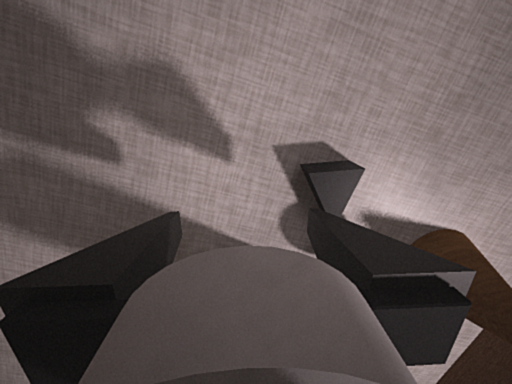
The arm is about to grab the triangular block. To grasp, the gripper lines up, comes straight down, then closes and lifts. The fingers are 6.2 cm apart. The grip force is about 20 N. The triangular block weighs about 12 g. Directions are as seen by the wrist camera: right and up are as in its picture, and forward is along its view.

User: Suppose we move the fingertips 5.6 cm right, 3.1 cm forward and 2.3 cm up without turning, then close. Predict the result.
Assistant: It's held firmly, and lifts cleanly.

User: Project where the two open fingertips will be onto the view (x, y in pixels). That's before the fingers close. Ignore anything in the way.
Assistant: (288, 178) and (385, 177)

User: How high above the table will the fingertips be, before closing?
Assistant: 1.1 cm
